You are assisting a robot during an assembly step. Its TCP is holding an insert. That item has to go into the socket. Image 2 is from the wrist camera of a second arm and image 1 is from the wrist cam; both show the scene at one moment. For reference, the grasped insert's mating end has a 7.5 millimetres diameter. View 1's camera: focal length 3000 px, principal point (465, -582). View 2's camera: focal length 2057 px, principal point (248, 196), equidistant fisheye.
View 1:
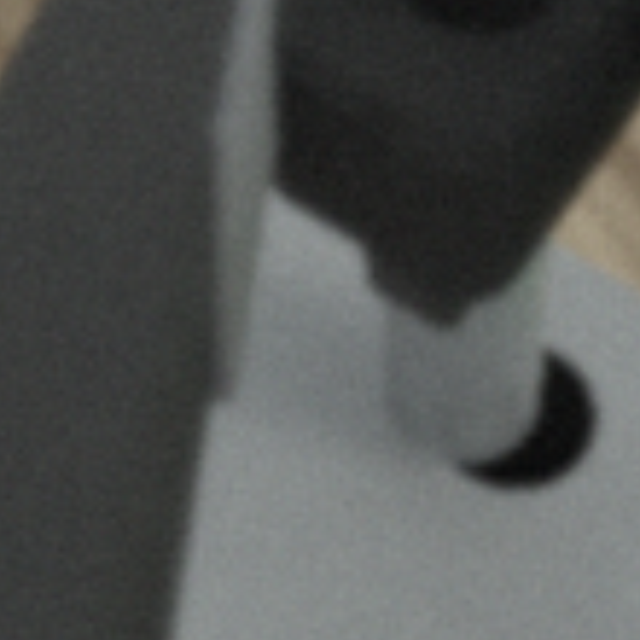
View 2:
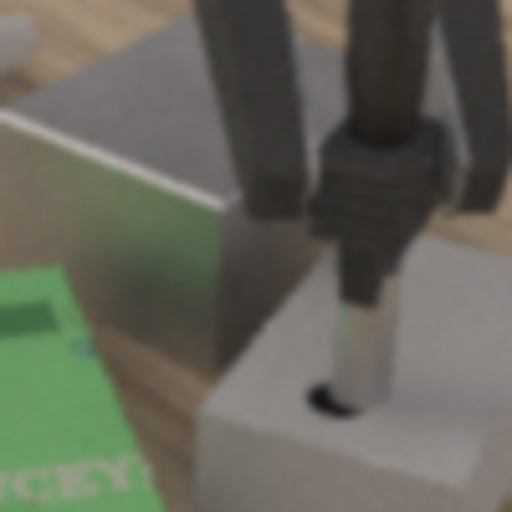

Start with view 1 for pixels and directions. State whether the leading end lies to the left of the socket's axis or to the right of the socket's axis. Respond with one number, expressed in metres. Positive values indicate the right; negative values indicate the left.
-0.003
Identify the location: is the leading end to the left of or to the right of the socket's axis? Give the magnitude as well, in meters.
left, 0.003 m
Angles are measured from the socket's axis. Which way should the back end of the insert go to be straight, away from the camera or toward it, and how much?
Away from the camera, 2 degrees.
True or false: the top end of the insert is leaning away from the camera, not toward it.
False
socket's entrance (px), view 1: (514, 414)
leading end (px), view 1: (460, 393)
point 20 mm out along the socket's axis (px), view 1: (528, 170)
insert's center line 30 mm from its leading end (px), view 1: (477, 27)
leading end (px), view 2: (360, 393)
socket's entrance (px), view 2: (338, 399)
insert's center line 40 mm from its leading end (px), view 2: (384, 93)
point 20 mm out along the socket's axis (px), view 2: (350, 259)
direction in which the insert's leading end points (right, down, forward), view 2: [-0.04, 0.89, 0.46]
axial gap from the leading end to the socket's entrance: 0.001 m
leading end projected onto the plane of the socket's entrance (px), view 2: (360, 400)
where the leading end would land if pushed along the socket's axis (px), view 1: (459, 405)
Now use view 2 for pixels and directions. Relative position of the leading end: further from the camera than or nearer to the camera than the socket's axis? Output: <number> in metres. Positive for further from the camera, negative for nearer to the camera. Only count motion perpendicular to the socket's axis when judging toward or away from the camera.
0.000
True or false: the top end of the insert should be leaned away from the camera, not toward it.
False
